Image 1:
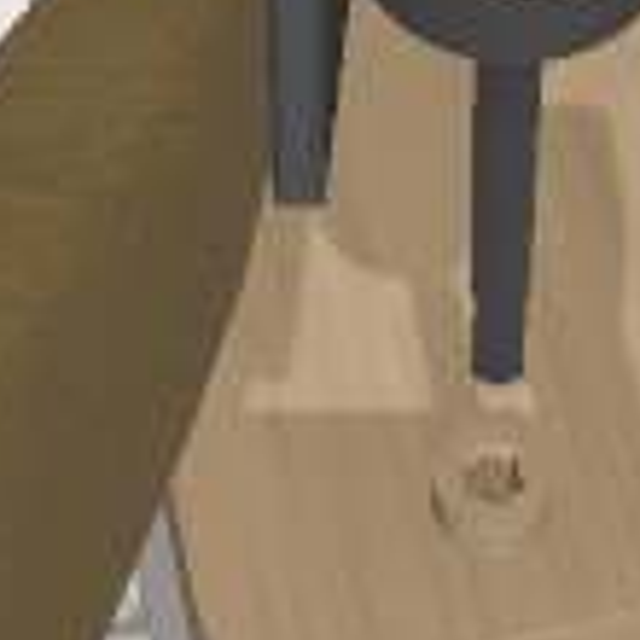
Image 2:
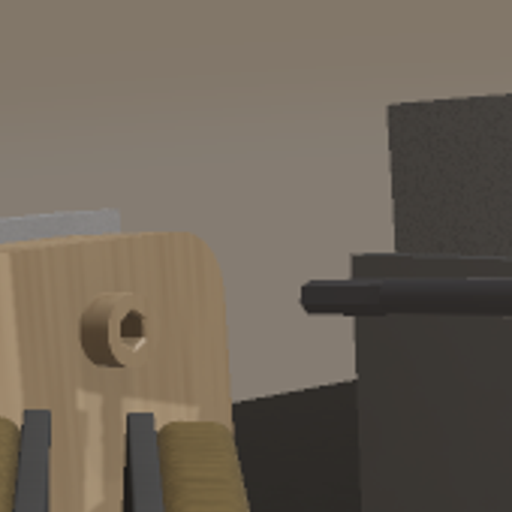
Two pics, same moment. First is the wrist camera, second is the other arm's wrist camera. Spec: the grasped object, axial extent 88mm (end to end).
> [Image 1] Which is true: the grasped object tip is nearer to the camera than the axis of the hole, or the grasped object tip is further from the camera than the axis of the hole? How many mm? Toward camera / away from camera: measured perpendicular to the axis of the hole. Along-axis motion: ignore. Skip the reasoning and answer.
nearer, 4.4 mm

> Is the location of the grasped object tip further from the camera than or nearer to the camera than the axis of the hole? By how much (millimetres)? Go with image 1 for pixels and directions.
nearer, 4.4 mm

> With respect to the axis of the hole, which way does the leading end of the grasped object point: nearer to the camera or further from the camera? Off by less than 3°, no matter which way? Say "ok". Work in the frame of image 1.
ok

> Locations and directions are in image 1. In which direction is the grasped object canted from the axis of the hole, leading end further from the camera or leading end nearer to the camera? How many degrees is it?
further, 2°

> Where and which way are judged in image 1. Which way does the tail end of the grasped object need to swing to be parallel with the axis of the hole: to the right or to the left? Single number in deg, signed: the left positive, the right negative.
-2

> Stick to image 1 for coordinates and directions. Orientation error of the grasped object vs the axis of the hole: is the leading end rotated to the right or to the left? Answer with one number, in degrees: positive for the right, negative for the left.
2

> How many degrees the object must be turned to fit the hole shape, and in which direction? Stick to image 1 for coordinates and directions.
15° counterclockwise

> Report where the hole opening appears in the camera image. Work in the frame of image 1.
(493,474)

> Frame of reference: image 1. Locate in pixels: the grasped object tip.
(497,363)

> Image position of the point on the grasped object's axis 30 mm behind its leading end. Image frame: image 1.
(506,106)

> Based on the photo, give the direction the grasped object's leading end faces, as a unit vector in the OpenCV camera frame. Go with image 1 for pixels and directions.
[-0.03, 0.66, 0.75]

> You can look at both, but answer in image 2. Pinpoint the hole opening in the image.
(133,330)

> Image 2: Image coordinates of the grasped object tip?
(307,297)

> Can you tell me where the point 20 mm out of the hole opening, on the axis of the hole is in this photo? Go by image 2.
(269,334)

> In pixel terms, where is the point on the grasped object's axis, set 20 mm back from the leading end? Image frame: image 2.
(475,297)

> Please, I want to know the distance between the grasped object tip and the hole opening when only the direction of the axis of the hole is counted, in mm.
23.8 mm

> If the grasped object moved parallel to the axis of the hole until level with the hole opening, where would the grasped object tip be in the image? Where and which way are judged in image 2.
(143,295)

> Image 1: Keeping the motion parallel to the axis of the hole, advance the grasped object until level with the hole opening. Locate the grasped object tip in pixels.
(479,527)
